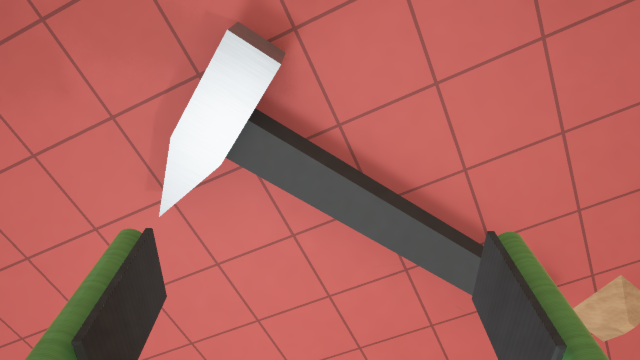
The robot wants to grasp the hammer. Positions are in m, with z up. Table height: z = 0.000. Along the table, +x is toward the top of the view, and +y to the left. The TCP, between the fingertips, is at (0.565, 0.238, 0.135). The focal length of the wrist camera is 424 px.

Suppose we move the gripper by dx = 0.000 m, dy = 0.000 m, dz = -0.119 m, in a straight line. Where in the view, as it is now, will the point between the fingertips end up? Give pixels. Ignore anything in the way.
(320, 117)

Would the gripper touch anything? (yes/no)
yes

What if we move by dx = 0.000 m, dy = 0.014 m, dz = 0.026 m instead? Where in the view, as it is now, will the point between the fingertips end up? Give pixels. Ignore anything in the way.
(251, 343)

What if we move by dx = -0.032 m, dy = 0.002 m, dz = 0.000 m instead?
(312, 347)
